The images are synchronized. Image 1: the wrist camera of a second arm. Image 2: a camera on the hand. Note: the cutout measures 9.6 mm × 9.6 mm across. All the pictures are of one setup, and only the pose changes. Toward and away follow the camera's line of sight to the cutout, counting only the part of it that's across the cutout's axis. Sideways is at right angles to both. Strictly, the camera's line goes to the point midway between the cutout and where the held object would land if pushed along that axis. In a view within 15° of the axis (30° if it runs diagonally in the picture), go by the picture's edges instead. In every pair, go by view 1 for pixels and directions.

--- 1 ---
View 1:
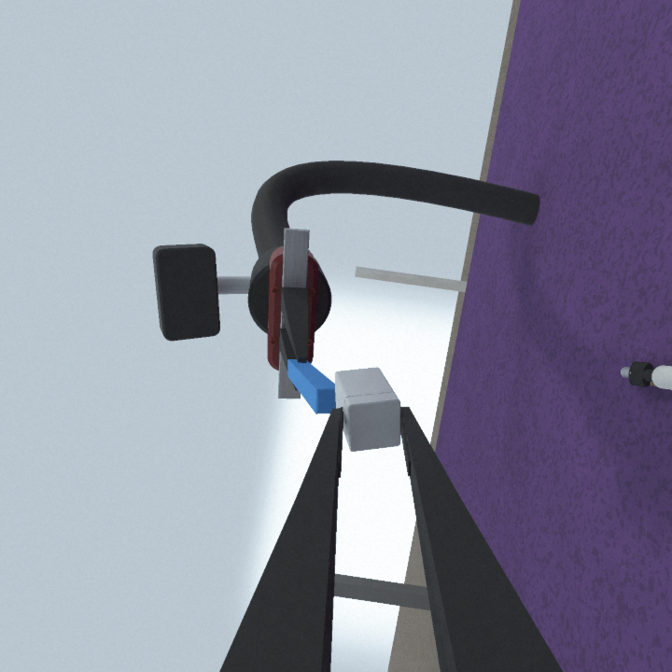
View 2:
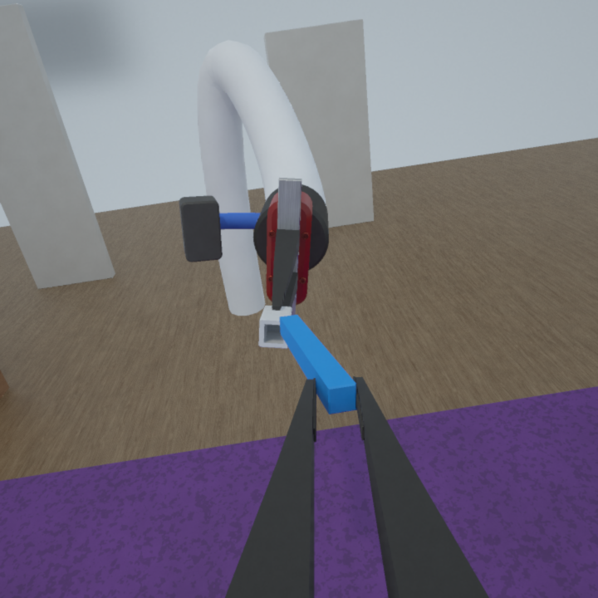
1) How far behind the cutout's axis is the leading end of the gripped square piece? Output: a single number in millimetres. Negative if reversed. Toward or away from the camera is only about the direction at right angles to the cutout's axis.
4.5

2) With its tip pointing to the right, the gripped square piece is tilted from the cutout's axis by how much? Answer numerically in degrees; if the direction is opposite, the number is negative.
8

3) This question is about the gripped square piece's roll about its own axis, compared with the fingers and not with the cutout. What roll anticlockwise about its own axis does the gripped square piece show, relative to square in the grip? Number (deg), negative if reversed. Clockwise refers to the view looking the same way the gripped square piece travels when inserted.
0
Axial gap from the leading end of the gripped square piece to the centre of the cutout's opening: 8.6 mm

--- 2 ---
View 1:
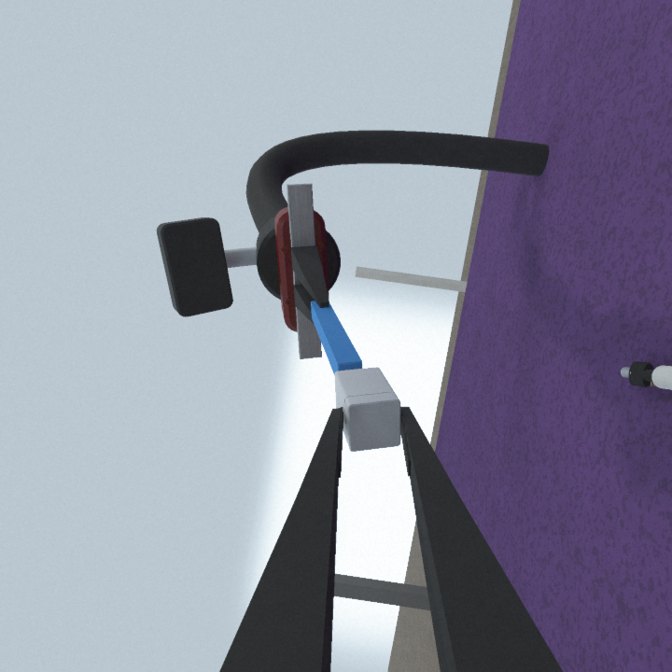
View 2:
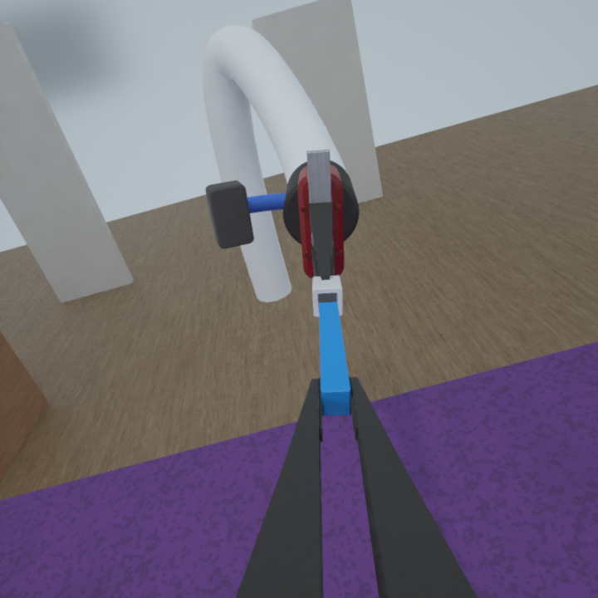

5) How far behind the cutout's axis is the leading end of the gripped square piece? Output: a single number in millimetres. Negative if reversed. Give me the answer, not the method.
0.0

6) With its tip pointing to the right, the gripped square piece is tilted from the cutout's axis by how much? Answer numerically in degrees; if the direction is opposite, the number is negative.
0

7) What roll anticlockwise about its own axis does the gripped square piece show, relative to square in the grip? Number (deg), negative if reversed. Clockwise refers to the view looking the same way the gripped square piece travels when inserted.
0
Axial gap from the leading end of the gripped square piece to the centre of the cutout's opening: 12.5 mm

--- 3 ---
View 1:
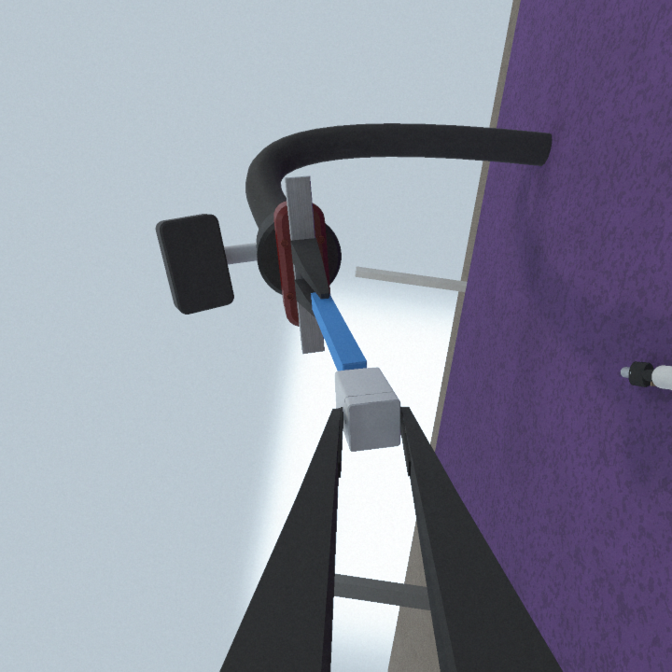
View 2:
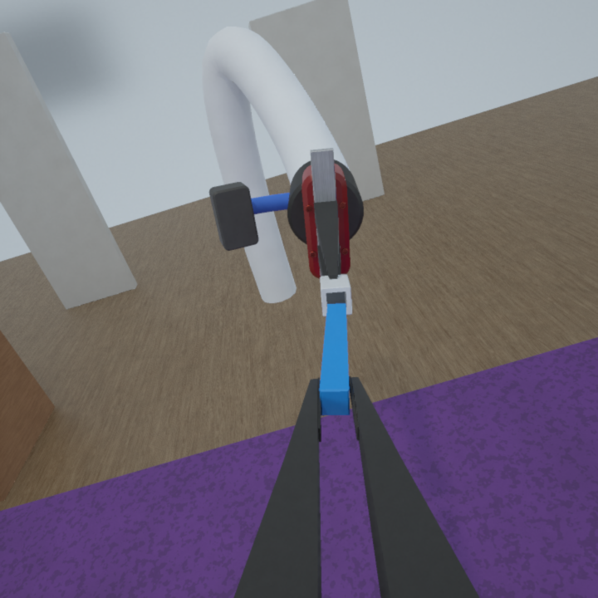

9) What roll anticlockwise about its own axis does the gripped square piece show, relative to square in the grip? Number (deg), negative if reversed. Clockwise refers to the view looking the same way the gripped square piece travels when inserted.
0
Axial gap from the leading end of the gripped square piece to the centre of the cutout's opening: 11.2 mm
